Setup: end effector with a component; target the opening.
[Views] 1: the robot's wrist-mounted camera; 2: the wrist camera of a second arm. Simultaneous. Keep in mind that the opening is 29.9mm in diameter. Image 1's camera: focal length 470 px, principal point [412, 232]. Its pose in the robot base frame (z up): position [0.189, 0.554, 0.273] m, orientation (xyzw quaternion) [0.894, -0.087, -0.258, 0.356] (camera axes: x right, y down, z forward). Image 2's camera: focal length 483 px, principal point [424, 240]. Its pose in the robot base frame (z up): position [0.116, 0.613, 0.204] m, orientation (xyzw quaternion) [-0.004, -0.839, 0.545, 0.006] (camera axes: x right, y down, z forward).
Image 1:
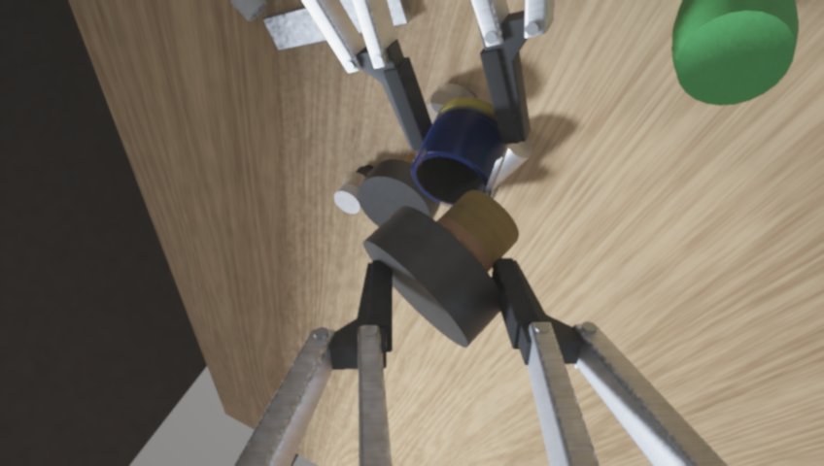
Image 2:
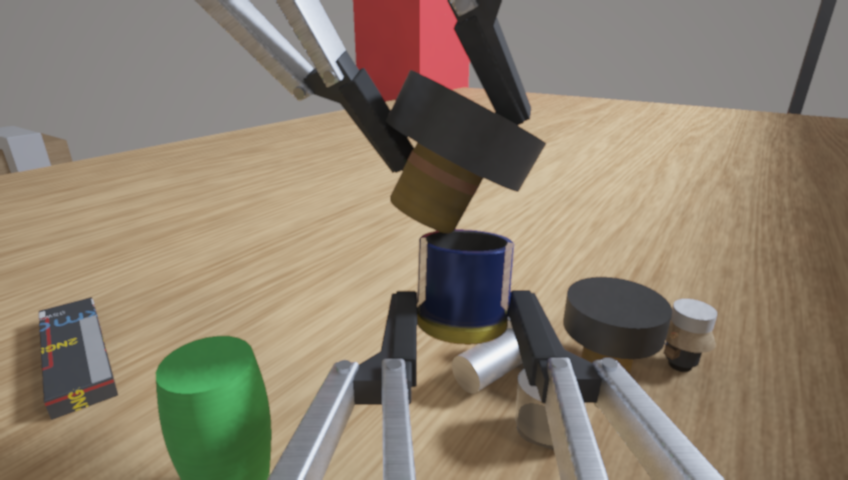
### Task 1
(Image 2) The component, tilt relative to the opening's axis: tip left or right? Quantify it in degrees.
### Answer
left, 25.5 deg
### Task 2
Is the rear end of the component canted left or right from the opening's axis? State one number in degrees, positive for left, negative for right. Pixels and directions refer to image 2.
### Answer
-25.5
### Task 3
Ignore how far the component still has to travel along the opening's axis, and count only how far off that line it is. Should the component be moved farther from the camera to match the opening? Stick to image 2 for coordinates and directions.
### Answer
No
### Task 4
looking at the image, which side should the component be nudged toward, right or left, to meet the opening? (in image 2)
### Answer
right
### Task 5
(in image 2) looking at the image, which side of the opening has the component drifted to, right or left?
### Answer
left
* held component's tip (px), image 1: [492, 215]
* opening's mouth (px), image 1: [450, 182]
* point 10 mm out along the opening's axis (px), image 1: [442, 200]
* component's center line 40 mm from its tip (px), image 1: [426, 282]
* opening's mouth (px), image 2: [466, 240]
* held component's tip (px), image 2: [421, 215]
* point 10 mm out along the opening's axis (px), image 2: [467, 214]
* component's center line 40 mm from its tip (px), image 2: [469, 124]
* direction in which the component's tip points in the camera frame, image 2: [-0.46, 0.85, 0.25]
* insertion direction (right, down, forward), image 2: [-0.03, 0.97, 0.25]
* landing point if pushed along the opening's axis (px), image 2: [420, 230]
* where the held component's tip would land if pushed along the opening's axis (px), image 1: [496, 204]
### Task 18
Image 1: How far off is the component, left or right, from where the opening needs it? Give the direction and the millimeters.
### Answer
21.8 mm right
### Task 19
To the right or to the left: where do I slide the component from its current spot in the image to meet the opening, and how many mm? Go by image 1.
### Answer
To the left, 21.8 mm
